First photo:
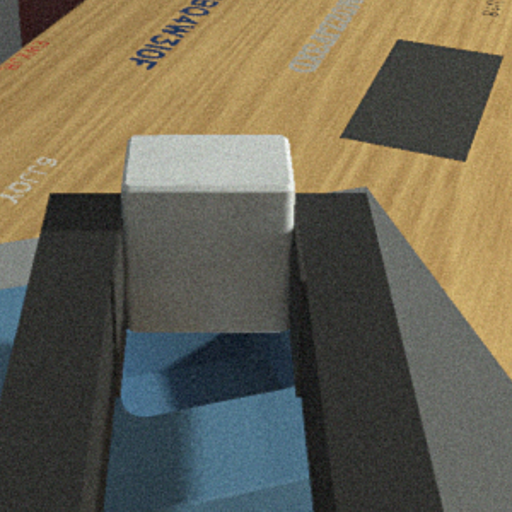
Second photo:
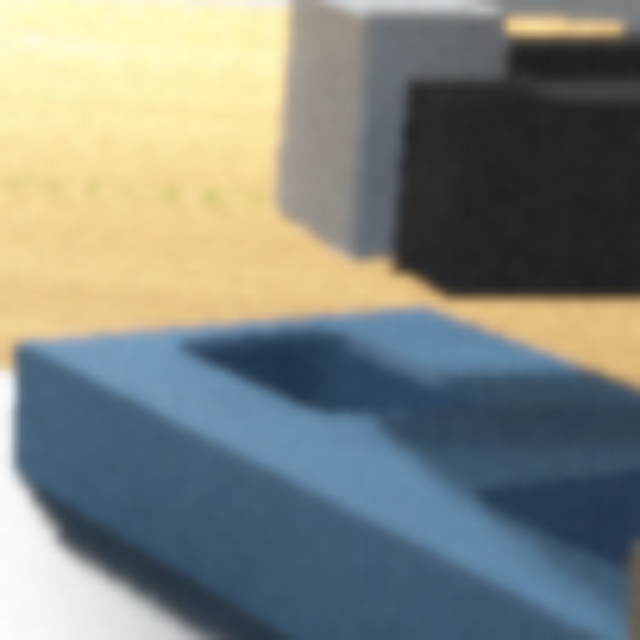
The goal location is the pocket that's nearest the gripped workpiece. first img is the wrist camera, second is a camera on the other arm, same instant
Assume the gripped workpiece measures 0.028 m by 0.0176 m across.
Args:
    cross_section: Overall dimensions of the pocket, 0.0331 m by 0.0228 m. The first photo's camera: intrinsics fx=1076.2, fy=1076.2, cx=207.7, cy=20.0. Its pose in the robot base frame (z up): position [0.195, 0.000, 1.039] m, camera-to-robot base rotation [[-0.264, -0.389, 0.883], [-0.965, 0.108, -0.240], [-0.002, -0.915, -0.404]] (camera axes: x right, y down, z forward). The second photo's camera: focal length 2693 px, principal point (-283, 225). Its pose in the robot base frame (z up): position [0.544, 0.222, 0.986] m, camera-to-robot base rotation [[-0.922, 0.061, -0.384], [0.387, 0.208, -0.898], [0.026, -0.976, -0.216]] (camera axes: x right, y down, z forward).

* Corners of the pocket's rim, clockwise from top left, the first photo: (104, 331), (266, 302), (305, 379), (127, 414)

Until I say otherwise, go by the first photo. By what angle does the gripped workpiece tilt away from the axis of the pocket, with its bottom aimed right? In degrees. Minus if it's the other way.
0
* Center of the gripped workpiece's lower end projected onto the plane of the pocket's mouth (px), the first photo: (208, 374)
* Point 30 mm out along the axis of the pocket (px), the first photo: (201, 221)
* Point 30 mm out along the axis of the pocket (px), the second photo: (346, 128)
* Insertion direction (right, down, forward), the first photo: [0.00, 0.91, 0.40]
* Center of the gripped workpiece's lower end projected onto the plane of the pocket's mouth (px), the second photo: (365, 366)
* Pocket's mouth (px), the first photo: (201, 354)

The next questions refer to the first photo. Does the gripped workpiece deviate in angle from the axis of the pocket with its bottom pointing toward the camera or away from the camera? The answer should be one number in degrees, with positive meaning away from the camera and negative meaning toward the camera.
0
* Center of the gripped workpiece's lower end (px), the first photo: (208, 302)
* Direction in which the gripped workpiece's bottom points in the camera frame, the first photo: [0.00, 0.92, 0.40]
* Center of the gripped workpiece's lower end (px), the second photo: (376, 236)

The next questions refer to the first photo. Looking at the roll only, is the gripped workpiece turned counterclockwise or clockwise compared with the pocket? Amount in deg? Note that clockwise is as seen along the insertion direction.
Clockwise, 15°

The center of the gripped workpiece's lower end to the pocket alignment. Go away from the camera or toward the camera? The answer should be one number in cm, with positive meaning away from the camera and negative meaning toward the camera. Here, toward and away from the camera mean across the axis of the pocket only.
0.53
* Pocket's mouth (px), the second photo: (327, 369)
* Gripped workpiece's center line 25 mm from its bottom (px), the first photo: (207, 182)
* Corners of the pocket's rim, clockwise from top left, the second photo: (175, 343), (325, 329), (490, 397), (330, 414)
